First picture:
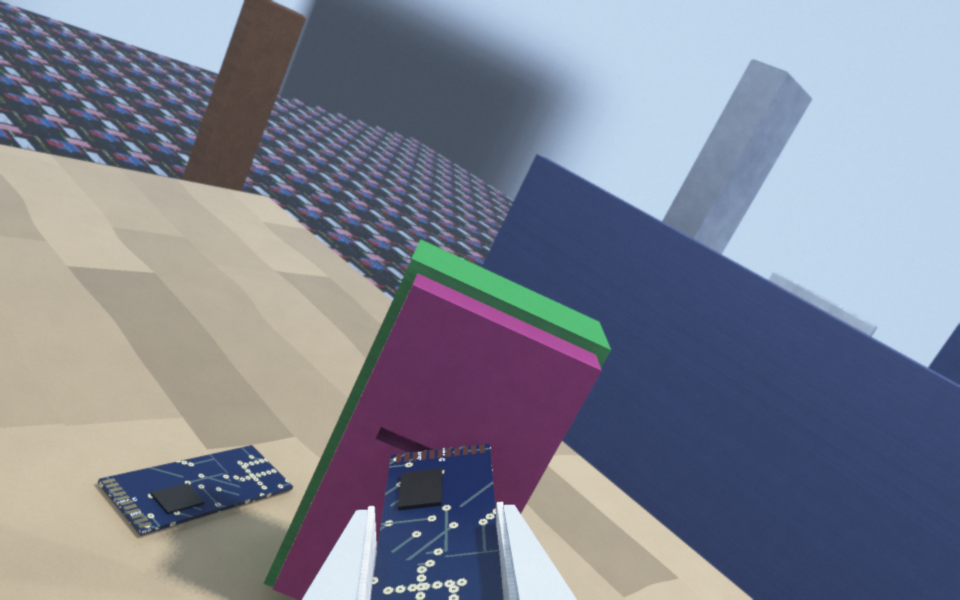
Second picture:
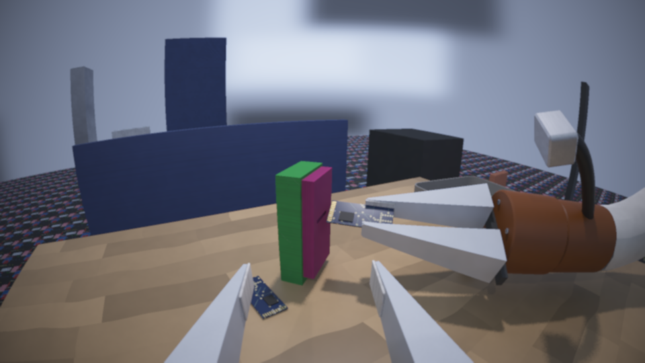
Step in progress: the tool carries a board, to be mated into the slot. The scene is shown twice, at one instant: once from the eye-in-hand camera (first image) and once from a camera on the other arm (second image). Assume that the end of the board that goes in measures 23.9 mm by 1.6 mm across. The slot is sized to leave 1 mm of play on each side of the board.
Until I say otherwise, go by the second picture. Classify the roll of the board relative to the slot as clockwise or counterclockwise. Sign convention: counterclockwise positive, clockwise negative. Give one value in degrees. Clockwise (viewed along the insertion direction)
31.6

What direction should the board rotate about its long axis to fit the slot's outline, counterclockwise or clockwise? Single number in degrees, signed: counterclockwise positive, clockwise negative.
-31.6

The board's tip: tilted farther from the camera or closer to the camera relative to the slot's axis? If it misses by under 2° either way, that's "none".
Closer

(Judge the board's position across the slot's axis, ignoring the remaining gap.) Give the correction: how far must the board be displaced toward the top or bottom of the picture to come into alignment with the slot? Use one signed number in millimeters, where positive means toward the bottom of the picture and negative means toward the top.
+6.0 mm

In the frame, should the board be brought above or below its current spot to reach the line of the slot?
Below

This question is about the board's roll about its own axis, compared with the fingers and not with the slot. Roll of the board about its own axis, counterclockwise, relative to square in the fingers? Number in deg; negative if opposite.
6.7
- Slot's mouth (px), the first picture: (425, 453)
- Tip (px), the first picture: (440, 451)
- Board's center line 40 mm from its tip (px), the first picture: (437, 565)
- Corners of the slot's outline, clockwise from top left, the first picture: (380, 426), (475, 467), (469, 479), (375, 438)
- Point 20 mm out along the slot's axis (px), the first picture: (417, 496)
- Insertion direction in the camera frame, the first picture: [0.02, -0.29, 0.96]
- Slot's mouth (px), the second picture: (321, 216)
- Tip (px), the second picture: (329, 211)
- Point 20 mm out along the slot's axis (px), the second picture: (343, 219)
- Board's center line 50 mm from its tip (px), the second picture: (385, 218)
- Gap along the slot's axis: 6.6 mm
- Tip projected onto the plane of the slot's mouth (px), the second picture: (322, 210)
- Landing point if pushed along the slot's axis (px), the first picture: (442, 438)

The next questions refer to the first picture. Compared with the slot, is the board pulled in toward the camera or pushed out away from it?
Pulled in

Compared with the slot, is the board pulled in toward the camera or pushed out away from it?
Pulled in
